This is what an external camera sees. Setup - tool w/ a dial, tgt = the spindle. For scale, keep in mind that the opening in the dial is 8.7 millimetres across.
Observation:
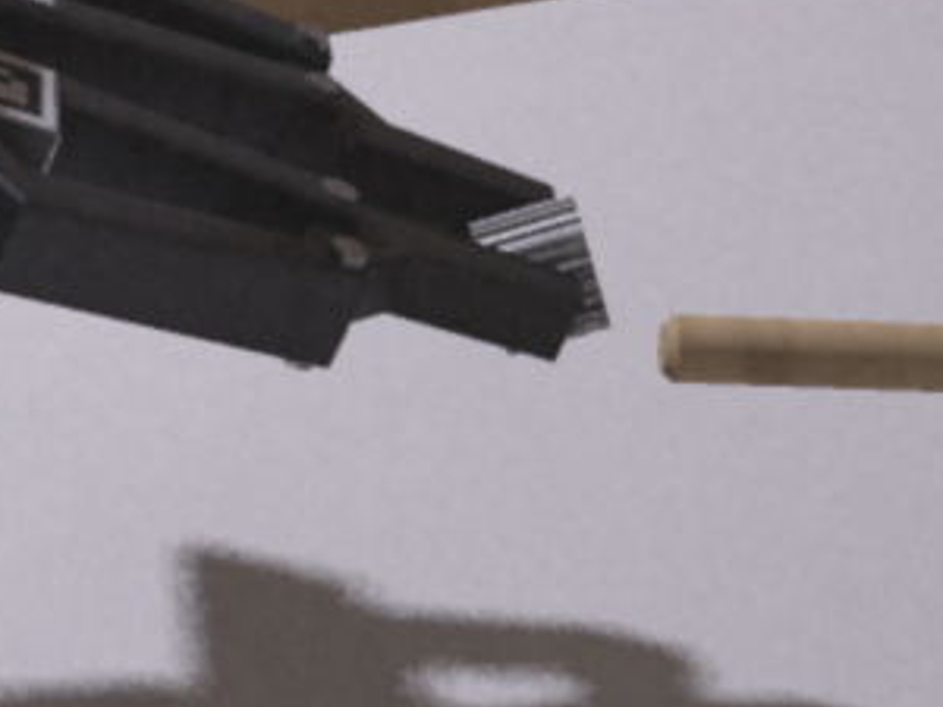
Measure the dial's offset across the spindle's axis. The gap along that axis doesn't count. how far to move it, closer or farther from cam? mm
closer, 19.7 mm
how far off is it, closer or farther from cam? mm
farther, 19.7 mm
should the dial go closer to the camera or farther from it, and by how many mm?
closer to the camera, 19.7 mm
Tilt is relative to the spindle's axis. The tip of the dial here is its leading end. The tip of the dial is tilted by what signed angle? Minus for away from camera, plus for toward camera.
+10.4°
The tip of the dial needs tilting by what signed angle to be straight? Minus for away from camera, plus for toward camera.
-10.4°
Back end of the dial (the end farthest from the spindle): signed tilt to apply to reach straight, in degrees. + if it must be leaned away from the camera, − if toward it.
-10.4°
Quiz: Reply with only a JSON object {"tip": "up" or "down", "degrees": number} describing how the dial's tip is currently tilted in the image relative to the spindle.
{"tip": "up", "degrees": 18.6}
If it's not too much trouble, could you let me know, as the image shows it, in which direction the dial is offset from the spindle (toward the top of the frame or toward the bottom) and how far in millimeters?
Toward the top of the frame, 10.5 mm
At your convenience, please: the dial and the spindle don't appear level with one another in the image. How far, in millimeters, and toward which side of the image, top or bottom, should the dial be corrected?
Toward the bottom, 10.5 mm
